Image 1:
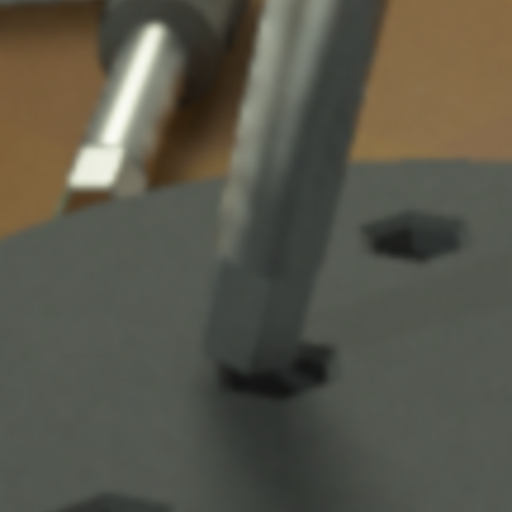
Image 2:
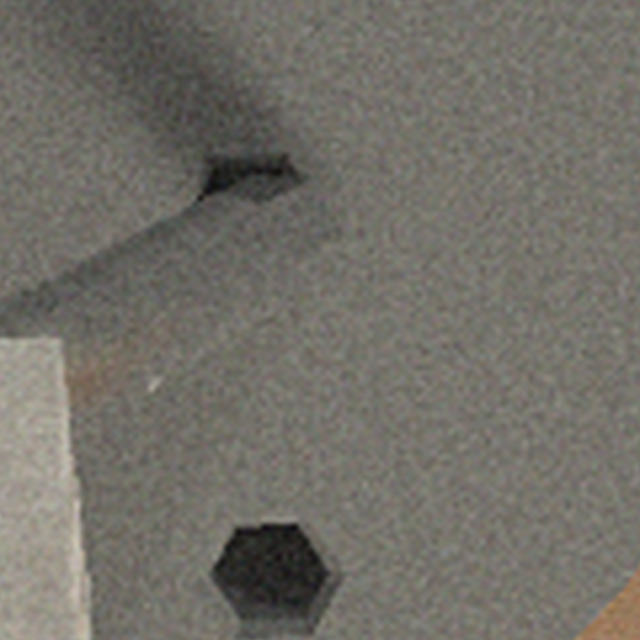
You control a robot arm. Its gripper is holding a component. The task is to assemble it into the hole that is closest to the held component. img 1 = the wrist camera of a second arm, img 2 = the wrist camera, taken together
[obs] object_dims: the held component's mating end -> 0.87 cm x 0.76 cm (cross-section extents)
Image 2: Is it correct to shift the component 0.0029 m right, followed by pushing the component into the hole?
No. That move goes the wrong way. Tilt the component's rear end 17.8° right, pivoting on its tip. Shift the component 0.0029 m left. Then guide it straight in.
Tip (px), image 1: (245, 347)
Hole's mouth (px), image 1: (278, 367)
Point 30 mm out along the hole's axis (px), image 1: (251, 10)
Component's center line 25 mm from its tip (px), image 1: (308, 84)
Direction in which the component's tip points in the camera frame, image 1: [-0.29, 0.74, 0.61]
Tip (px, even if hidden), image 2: (288, 227)
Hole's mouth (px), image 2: (248, 223)
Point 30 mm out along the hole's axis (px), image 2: (208, 344)
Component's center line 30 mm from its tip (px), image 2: (100, 331)
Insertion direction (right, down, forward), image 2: [-0.06, -0.33, 0.94]
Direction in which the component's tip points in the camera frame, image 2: [0.24, -0.29, 0.93]
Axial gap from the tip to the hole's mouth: 0.0013 m
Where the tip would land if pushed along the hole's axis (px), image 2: (289, 223)
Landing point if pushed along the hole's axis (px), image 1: (247, 361)
